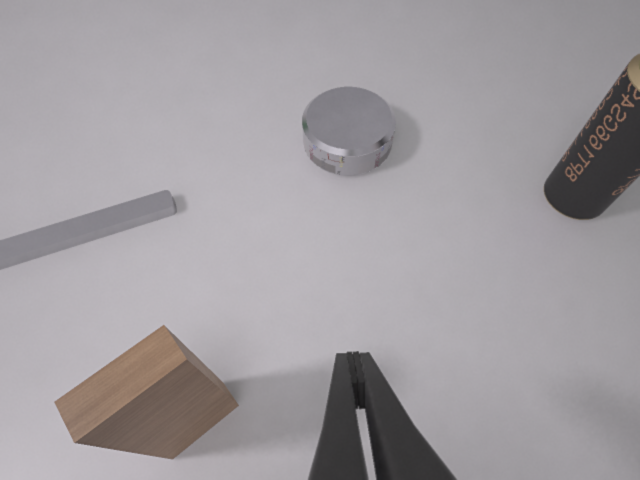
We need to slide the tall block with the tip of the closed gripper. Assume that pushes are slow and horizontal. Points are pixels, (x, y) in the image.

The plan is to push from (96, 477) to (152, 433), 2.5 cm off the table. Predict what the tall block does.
It slides along with almost no turn.
